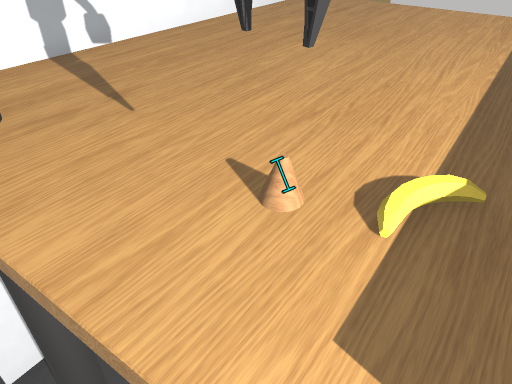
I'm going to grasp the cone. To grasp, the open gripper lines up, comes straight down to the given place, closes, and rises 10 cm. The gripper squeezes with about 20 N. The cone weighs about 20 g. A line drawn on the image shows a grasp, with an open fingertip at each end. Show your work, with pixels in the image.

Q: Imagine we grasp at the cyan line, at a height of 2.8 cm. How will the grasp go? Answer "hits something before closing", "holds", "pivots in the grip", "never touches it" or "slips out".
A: Open fingertips: (276, 159) and (288, 189)
Way in: clear.
The fingers overlap it by 2.0 cm from their tips.
Width at the pads: 2.4 cm
Once gripped, the pads press on it about 20° from head-on.
Weight: about 20 g
Center of mass: (281, 185), 0.0 cm horizontally from the middle of where it's gripped
The pads can hold that.
Answer: holds
